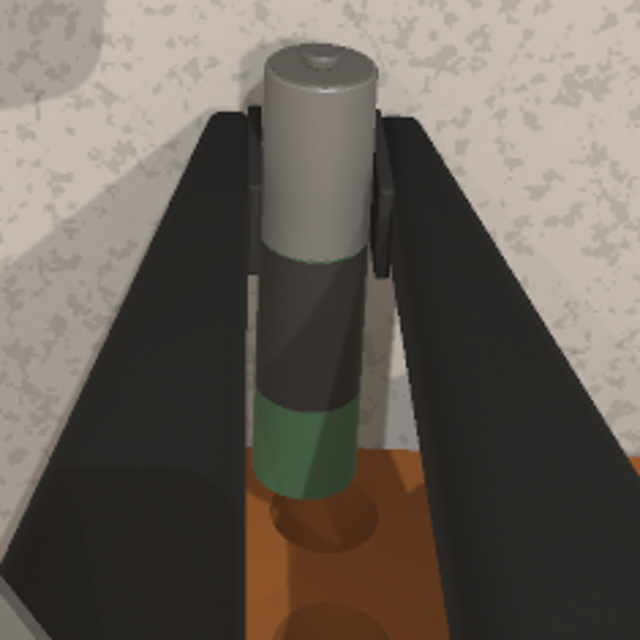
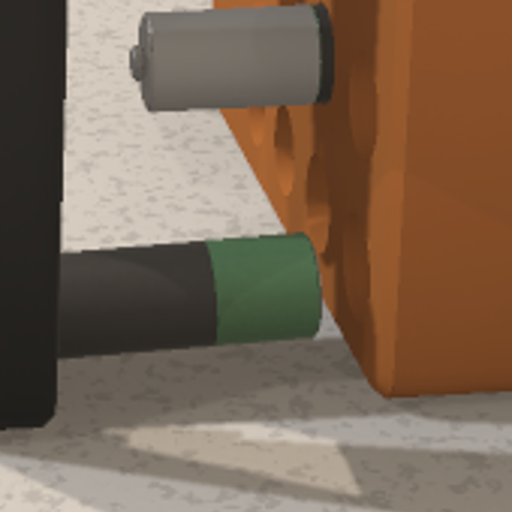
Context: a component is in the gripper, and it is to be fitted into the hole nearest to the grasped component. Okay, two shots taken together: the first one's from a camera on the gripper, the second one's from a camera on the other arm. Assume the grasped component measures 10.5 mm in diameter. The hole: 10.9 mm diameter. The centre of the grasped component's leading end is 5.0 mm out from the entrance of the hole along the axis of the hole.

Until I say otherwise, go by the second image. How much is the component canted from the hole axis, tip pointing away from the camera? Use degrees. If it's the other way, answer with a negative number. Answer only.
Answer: -1
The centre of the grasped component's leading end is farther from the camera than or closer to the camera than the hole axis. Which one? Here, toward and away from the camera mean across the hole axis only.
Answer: closer
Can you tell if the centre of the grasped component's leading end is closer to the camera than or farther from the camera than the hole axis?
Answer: closer
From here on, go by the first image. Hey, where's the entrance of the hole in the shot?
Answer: [323, 512]
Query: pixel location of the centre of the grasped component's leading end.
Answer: [303, 467]
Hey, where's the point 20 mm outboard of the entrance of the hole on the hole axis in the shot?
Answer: [332, 344]
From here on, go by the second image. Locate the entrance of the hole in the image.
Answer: [356, 267]
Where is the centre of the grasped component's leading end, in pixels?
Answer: [311, 284]
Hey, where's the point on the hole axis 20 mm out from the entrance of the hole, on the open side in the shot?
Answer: [156, 277]
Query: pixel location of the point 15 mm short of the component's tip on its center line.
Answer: [160, 297]
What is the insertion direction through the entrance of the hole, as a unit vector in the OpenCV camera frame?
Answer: [1.00, -0.05, 0.03]
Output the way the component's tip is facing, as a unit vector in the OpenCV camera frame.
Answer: [1.00, -0.08, 0.02]
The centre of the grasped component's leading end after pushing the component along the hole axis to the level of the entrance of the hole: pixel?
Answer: [361, 281]
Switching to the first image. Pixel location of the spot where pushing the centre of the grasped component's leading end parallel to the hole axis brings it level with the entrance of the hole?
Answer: [302, 507]
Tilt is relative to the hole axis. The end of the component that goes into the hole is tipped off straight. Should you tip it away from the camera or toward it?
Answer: away
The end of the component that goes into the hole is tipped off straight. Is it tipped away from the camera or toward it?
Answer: toward
